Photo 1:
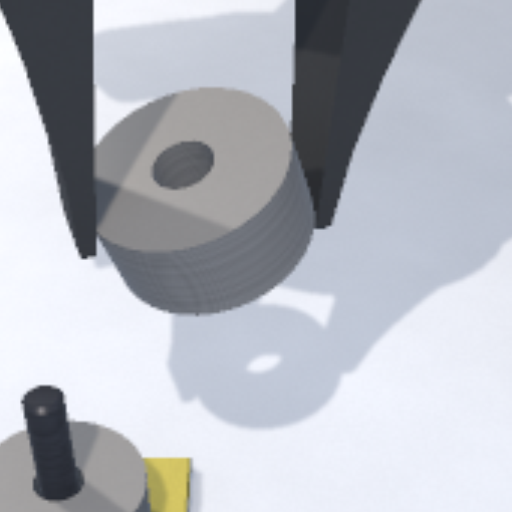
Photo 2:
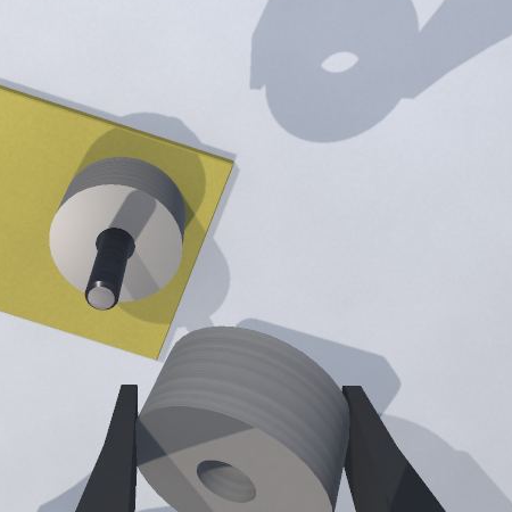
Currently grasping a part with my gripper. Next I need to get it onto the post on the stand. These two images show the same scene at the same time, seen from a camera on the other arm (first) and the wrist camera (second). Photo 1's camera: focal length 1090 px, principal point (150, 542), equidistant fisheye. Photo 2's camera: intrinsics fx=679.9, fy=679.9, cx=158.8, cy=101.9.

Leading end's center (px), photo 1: (214, 232)
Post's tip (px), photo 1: (42, 396)
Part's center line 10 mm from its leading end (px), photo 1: (191, 182)
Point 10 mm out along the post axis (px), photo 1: (32, 340)
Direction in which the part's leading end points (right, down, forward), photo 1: [0.33, 0.39, 0.86]
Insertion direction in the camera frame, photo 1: [0.07, 0.64, 0.76]
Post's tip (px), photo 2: (101, 298)
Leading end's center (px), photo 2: (255, 395)
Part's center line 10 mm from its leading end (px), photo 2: (233, 458)
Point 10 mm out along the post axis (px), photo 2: (91, 335)
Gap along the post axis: 21.3 mm
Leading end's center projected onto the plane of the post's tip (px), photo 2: (249, 303)
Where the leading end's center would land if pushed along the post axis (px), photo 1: (218, 356)
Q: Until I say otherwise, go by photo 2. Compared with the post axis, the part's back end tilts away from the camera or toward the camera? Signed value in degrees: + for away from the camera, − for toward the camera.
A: 13
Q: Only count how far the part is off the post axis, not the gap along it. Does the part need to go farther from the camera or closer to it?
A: Farther from the camera, by 2.4 mm.
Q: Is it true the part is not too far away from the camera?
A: Yes
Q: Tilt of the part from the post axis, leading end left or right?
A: Right
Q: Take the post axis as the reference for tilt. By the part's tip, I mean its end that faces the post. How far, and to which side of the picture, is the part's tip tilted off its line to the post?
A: 18° to the right
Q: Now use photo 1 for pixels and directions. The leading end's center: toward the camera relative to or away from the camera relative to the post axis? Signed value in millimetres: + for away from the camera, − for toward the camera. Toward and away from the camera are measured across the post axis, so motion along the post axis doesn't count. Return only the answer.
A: 4.4
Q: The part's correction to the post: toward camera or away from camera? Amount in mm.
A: Toward camera, 4.4 mm.
